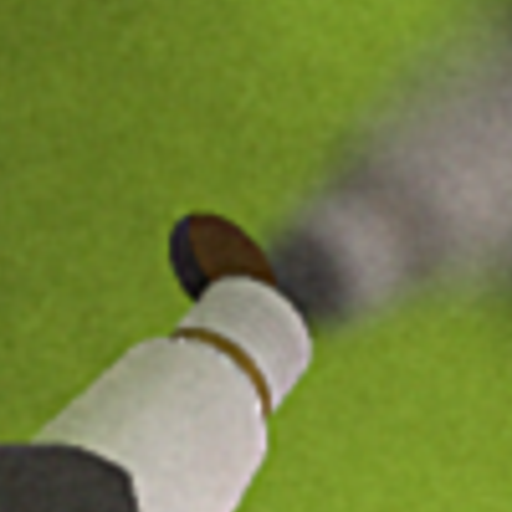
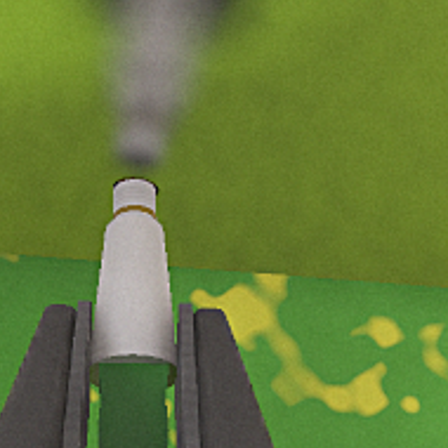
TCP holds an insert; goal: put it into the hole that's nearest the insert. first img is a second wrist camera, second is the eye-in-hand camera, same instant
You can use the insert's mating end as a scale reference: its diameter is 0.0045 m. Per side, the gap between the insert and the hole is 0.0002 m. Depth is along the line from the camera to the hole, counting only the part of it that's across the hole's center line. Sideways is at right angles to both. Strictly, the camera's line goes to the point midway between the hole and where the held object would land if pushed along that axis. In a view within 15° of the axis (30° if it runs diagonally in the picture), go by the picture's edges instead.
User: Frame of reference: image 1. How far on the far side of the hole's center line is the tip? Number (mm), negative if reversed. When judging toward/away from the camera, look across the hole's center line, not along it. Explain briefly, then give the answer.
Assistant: Image 1: tip at x=257, y=326, hole at x=221, y=270
Image 2: tip at x=134, y=191, hole at x=135, y=189
Let g be the gap along the axis, d the offset away from image 1's camera, and s the offset downward in image 1
s ≈ 2.5 mm
In image 1 it looks 0.4 mm out along the axis: 0.73 g + 0.68 d - 0.01 s = 0.4
In image 2 it looks -0.1 mm across the axis (right is positive): 0.89 d + 0.46 s = -0.1
Solving: g = 1.9 mm, d = -1.4 mm
Final answer: -1.4
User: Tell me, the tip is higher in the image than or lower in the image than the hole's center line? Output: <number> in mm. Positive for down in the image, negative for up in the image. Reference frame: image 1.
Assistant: +2.5
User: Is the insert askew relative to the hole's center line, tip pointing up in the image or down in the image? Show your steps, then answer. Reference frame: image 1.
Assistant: Tip at x=257, y=326
10 mm back along its center line: x=121, y=497
If it were straight, that would be at x=104, y=471
The difference has a component of 31.0 px down in the image
At about 29.98 px/mm, that's 31.0 / 29.98 = 1.0 mm
Its tail end leans asin(1.0 / 10) = 6° that way, so its tip points up in the image
Final answer: Up
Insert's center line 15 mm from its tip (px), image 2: x=133, y=316
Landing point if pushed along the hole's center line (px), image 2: x=136, y=175
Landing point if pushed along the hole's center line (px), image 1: x=283, y=302
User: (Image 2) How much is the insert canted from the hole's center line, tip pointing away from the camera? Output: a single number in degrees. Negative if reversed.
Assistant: +5
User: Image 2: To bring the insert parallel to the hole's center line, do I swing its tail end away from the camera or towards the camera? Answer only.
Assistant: Away
